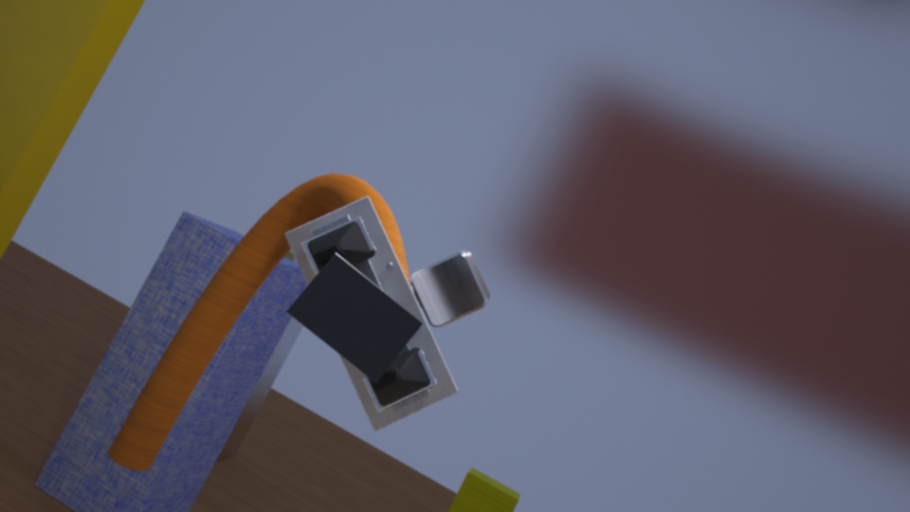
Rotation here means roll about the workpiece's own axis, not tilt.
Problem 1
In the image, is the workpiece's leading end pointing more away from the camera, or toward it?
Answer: Toward

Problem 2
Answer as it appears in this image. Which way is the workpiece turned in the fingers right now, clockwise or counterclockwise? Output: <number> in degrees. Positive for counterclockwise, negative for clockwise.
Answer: 27

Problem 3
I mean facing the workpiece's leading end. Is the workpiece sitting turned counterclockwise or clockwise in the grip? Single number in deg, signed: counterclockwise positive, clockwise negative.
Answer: 27

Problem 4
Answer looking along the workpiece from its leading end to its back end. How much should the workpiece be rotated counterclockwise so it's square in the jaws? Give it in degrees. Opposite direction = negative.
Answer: -27

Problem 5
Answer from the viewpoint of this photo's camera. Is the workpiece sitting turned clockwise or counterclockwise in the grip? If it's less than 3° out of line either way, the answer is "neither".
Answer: Counterclockwise
